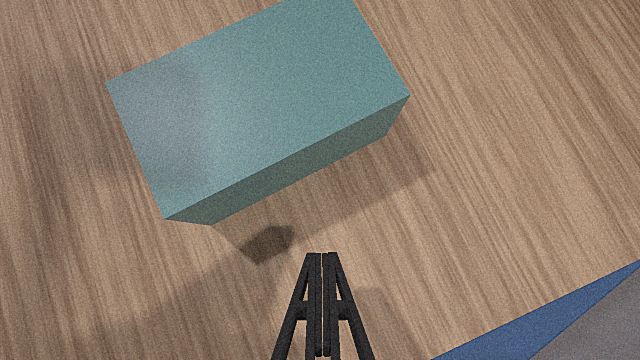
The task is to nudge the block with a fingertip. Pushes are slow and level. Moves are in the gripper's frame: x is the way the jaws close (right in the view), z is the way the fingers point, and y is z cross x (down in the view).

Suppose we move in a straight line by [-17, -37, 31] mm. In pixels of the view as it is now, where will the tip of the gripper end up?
[274, 126]

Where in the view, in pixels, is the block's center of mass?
[267, 113]

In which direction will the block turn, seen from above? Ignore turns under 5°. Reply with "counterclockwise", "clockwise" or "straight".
straight
